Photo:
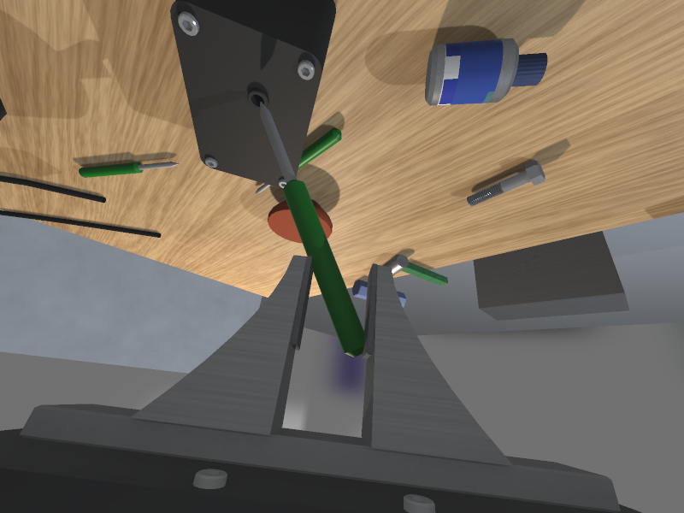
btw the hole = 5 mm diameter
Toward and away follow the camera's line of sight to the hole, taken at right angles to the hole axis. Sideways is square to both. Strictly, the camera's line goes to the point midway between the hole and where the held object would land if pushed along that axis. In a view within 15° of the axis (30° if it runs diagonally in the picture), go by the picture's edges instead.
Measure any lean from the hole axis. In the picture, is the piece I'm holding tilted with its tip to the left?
Yes
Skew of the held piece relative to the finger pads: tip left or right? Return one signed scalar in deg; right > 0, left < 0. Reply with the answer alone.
-28
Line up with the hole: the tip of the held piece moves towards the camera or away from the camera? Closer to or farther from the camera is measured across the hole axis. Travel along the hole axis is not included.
Away
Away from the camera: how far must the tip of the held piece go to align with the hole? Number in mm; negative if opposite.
3.3
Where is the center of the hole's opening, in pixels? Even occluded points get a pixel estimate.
(257, 100)
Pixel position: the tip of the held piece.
(260, 102)
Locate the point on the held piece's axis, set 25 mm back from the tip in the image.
(282, 158)
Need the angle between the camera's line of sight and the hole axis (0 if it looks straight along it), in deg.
40
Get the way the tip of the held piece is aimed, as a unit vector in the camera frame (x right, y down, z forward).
[-0.37, -0.91, 0.21]
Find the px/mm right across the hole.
2.9
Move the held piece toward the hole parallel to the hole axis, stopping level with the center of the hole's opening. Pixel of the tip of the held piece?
(263, 95)
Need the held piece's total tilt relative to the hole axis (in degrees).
31
